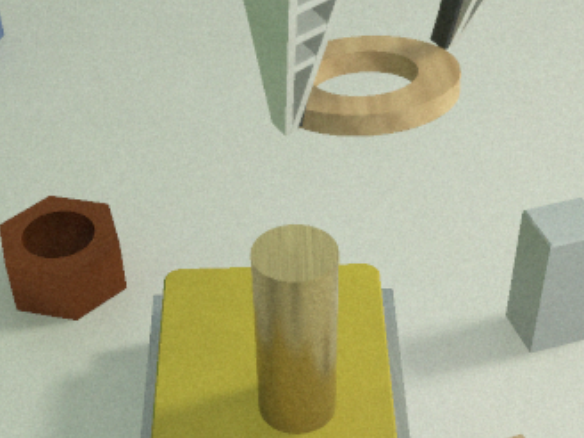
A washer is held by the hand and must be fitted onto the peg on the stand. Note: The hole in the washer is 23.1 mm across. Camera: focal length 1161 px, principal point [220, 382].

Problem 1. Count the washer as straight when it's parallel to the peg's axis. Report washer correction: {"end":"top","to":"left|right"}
{"end":"top","to":"right"}

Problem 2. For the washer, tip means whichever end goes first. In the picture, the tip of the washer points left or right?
right

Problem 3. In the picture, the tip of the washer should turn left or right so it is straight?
left

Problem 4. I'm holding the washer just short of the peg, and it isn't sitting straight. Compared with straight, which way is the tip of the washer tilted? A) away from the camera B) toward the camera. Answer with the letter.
B

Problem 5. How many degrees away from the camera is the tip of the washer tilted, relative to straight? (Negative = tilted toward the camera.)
-8.5°

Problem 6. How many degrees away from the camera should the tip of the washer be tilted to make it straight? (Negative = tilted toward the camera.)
8.5°

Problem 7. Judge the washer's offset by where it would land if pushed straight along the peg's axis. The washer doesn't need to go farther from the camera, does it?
No, it doesn't.

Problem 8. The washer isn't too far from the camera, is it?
Yes, it is.

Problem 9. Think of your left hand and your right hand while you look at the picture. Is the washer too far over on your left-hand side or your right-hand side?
It's too far over on the right-hand side.

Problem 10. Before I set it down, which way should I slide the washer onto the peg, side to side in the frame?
Left
